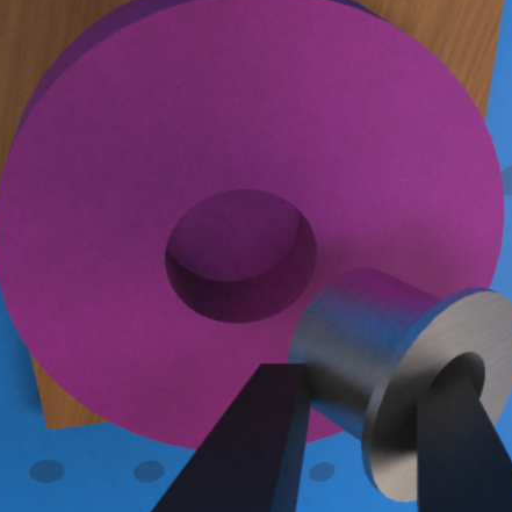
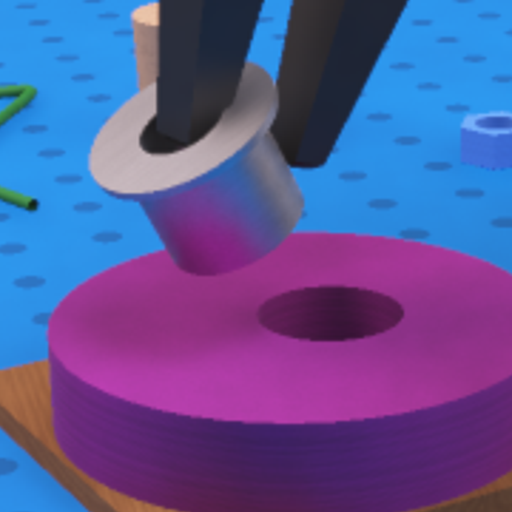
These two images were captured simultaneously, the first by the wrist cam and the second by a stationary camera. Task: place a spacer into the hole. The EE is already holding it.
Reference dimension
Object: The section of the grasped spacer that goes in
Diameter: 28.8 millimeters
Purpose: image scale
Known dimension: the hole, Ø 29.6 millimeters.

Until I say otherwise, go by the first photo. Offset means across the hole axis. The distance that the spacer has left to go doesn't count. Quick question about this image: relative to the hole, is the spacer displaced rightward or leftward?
It's displaced rightward.

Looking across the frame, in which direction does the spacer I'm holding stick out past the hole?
To the right.

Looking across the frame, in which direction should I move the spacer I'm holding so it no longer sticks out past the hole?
To the left.

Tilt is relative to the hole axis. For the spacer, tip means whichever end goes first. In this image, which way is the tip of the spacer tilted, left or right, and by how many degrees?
Left, 27.1 degrees

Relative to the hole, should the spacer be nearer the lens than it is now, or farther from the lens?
Nearer
